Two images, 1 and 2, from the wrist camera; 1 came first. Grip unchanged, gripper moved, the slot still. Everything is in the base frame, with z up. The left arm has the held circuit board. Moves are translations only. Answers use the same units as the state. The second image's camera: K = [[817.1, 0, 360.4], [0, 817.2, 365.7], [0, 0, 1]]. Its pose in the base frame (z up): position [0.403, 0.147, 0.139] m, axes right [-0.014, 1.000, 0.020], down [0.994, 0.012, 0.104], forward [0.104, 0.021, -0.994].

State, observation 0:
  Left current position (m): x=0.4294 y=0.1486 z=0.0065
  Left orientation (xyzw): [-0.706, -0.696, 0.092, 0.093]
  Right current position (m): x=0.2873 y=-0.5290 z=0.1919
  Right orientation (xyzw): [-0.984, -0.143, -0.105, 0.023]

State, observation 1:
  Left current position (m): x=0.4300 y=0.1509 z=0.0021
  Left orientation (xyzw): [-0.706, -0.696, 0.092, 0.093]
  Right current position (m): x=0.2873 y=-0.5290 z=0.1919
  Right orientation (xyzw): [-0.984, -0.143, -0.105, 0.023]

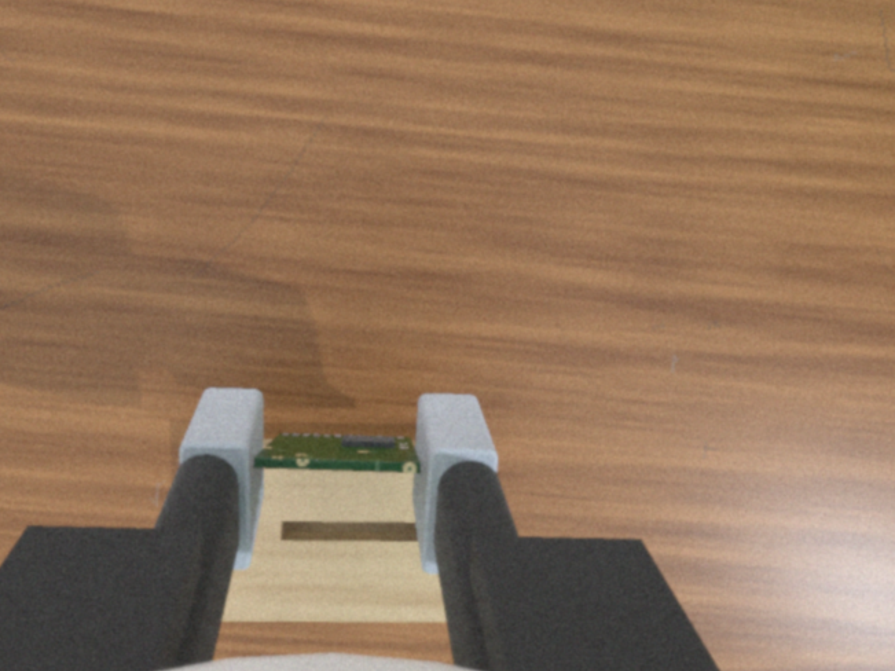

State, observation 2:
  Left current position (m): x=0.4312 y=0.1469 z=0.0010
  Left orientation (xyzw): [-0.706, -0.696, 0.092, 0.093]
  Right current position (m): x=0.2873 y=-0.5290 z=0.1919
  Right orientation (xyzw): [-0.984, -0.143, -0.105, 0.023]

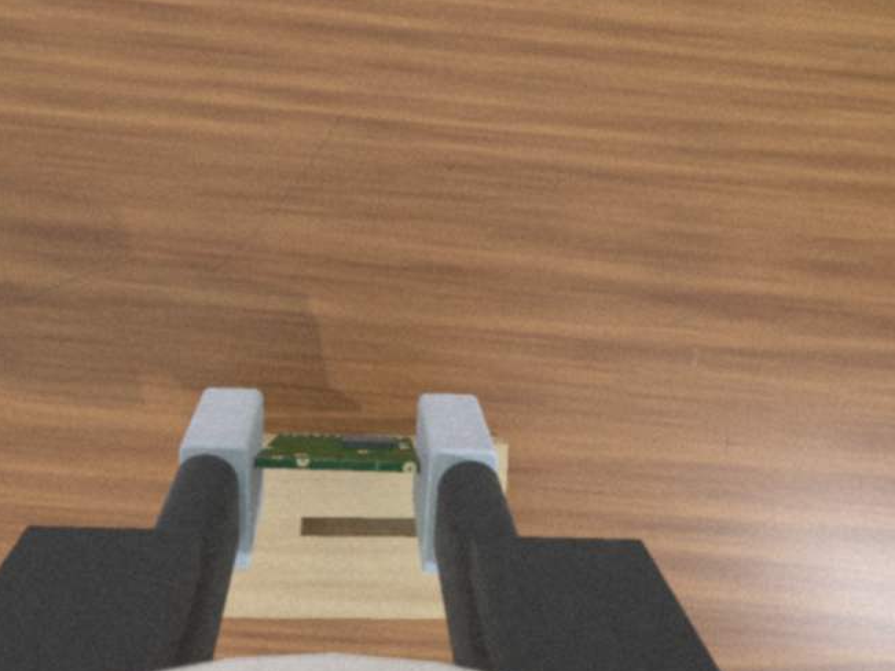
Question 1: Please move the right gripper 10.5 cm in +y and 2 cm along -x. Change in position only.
x=-0.0200 y=0.1050 z=0.0000
